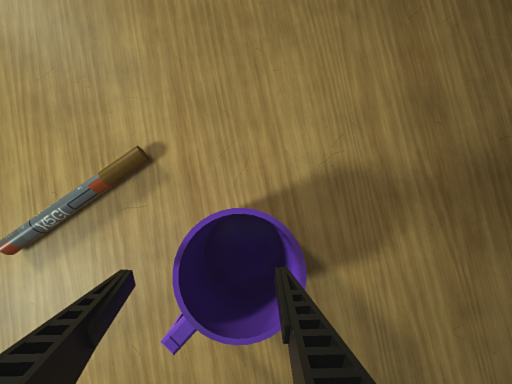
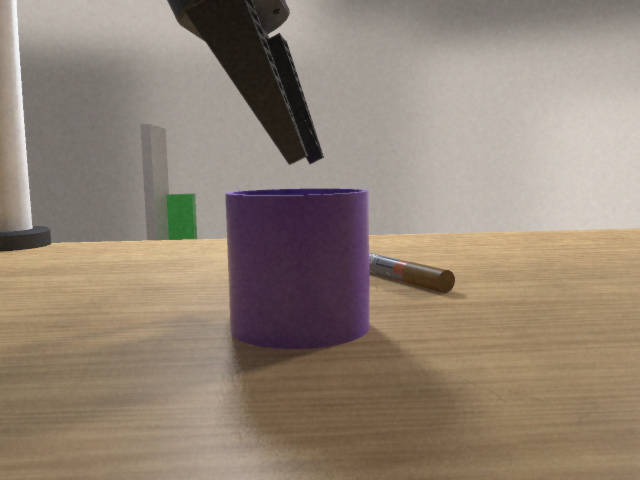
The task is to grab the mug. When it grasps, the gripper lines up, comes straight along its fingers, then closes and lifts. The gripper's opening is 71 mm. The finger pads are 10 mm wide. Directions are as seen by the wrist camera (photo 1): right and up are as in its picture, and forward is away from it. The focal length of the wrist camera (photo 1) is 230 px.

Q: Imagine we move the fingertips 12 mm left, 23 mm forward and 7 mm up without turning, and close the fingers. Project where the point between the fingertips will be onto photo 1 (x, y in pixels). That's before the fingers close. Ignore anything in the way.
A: (193, 250)

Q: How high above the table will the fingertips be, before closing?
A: 71 mm

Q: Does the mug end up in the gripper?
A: Yes.
